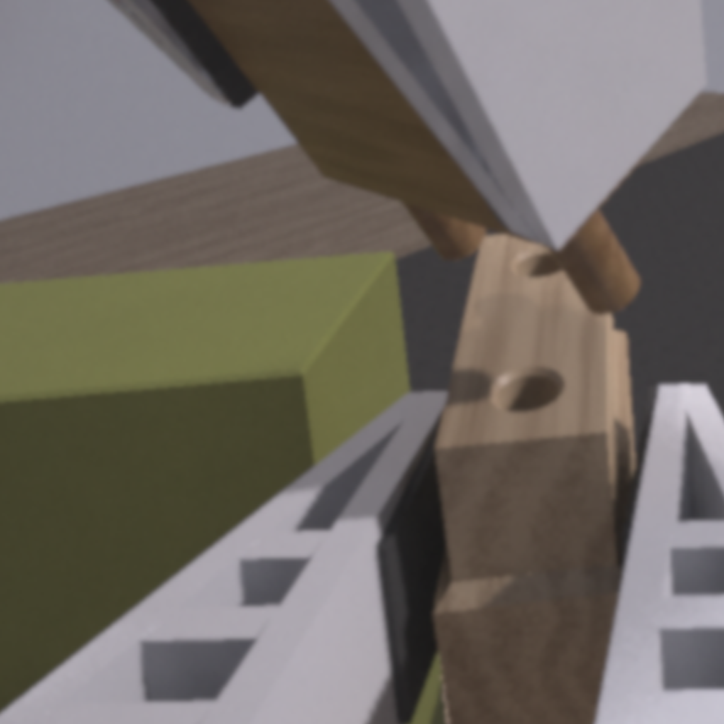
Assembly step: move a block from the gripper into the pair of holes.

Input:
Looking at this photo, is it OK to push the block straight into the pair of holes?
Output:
Not yet. Tilt the block's tail end 22° right and 9° farther from the camera, pivoting on its leading end. Roll it 44° clockwise, as seen from its tail end. Shift the block 1.8 mm farther from the camera. Then push it straight in.
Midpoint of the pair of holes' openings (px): (535, 318)
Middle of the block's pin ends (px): (535, 269)
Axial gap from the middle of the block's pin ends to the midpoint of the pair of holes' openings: 6.3 mm
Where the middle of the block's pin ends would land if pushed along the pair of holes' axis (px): (540, 328)
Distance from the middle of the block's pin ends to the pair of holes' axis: 1.8 mm
